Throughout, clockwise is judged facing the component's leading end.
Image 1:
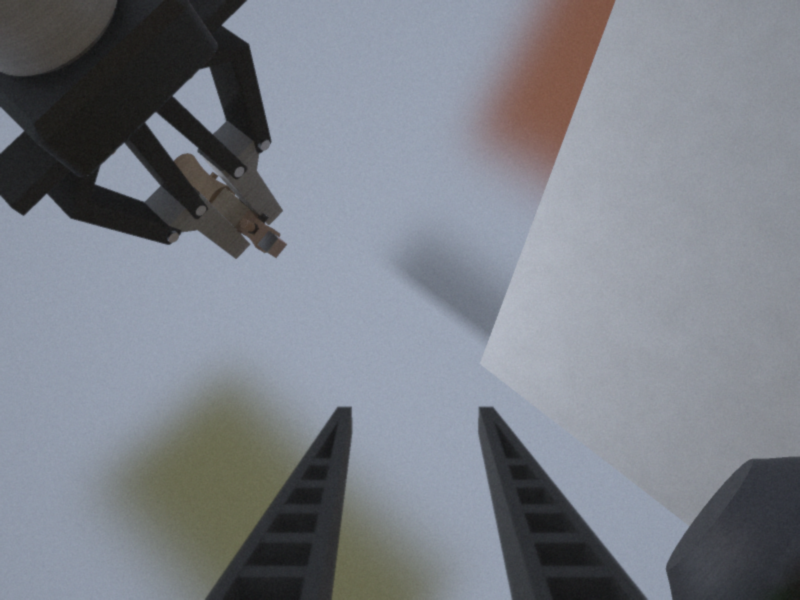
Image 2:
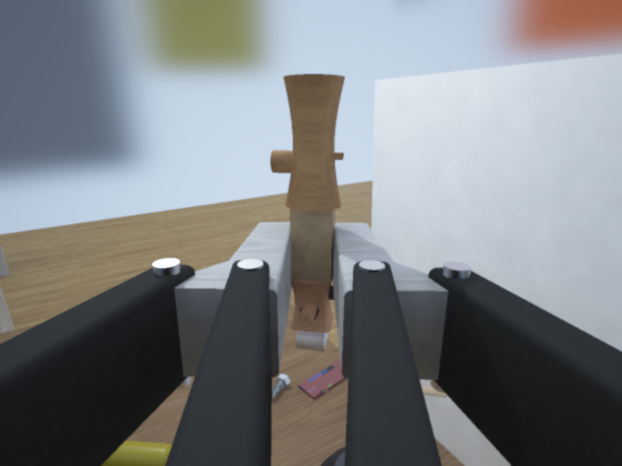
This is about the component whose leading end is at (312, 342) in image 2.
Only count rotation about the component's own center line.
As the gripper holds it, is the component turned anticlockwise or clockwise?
Anticlockwise
